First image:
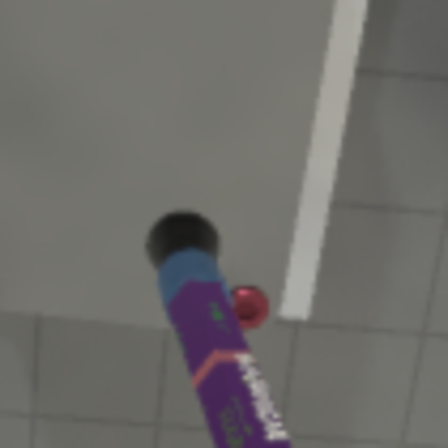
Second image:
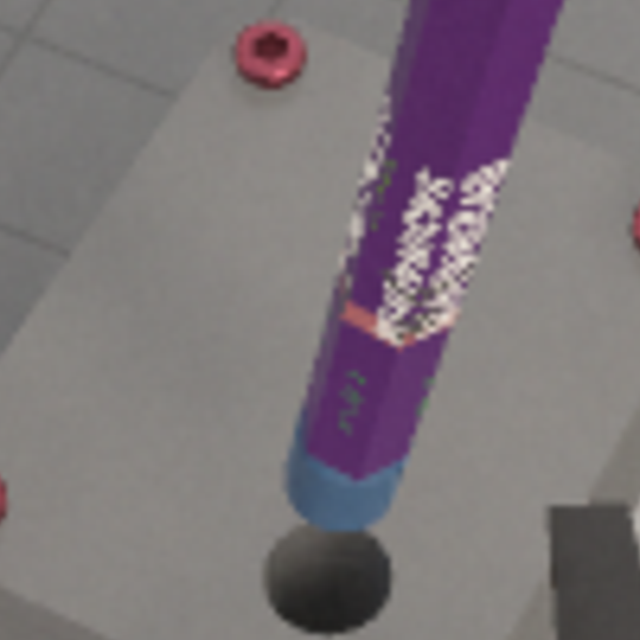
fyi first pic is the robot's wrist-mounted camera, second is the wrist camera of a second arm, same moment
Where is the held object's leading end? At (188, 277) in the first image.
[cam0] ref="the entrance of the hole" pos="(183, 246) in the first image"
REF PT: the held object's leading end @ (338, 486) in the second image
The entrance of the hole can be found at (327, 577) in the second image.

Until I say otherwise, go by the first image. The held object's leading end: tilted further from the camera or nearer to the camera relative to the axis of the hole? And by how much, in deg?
0°
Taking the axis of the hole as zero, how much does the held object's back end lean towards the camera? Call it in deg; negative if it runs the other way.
0
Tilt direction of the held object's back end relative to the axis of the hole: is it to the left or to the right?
Right
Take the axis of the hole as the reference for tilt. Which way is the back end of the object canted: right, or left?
It's canted right.
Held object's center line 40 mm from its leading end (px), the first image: (239, 411)
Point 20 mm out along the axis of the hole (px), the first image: (184, 303)
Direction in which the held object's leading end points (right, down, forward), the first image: [-0.16, -0.53, 0.83]
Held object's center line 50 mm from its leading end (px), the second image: (437, 158)
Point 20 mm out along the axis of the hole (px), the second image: (325, 463)
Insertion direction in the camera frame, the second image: [-0.02, 0.47, 0.88]
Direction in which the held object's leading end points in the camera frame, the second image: [-0.16, 0.42, 0.89]
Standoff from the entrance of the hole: 14.4 mm
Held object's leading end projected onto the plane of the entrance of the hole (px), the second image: (339, 566)
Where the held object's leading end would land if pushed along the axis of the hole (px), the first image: (187, 238)
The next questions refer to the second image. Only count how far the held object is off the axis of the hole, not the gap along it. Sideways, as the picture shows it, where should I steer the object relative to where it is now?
Further left
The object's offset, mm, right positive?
1.0 mm
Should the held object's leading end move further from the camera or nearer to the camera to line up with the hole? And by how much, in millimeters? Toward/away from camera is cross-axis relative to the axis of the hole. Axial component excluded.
Nearer, 1.0 mm
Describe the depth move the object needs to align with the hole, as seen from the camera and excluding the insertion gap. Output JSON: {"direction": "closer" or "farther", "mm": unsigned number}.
{"direction": "closer", "mm": 1.0}
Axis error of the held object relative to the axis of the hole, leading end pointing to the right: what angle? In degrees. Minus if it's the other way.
-8
